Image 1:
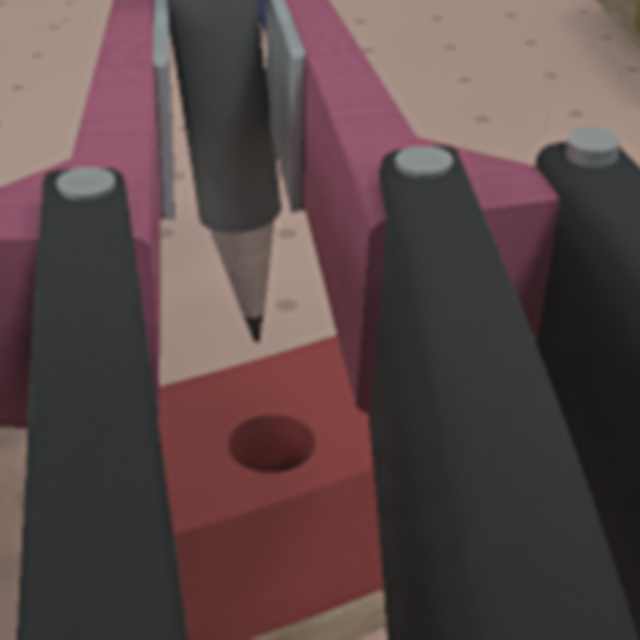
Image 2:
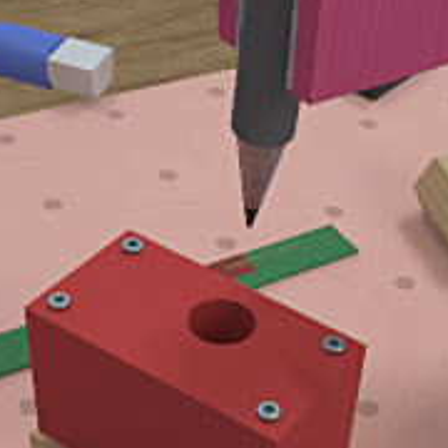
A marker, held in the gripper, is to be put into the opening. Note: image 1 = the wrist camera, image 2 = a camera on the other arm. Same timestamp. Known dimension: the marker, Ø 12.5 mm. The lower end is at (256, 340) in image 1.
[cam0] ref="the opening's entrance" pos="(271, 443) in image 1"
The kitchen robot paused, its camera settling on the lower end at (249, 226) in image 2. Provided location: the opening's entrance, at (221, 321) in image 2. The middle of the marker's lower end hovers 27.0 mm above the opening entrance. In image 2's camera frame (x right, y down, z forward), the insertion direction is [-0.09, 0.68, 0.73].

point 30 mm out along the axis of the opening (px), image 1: (276, 312)
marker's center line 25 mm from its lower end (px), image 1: (240, 210)
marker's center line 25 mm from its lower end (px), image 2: (263, 126)
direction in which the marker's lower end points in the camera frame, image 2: [-0.15, 0.61, 0.78]
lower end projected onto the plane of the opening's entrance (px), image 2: (242, 324)
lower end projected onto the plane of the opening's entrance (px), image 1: (254, 457)
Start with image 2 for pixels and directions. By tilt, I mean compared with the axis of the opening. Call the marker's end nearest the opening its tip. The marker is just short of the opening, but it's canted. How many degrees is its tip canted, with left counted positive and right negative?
+3°
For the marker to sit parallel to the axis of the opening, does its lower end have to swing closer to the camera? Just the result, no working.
yes
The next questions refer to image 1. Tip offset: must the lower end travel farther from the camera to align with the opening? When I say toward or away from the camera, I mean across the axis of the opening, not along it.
yes
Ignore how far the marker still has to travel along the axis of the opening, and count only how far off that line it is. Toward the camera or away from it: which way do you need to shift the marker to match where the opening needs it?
Away
